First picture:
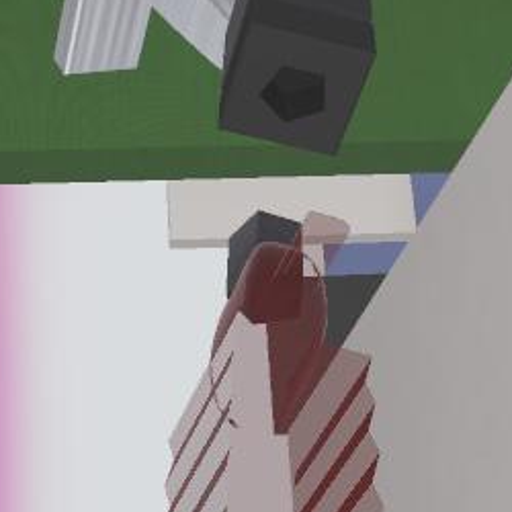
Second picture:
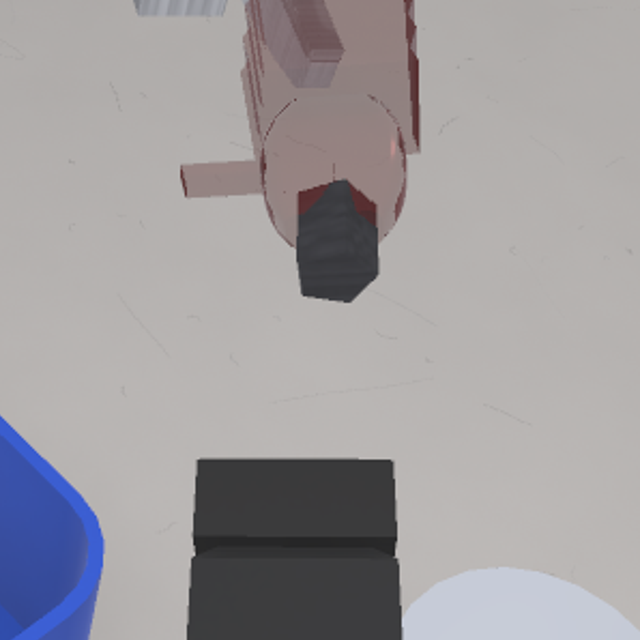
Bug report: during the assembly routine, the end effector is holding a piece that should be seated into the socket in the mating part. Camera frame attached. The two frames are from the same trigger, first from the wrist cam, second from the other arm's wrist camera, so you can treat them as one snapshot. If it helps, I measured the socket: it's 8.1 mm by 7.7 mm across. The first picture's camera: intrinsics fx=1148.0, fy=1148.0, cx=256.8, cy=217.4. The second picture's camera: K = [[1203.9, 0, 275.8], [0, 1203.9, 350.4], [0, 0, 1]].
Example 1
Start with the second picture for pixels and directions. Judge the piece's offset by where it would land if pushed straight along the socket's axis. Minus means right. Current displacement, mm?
-3.6 mm
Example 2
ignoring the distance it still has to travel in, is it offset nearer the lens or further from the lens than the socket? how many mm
nearer the lens, 1.8 mm
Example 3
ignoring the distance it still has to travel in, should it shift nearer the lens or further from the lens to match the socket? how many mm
further from the lens, 1.8 mm
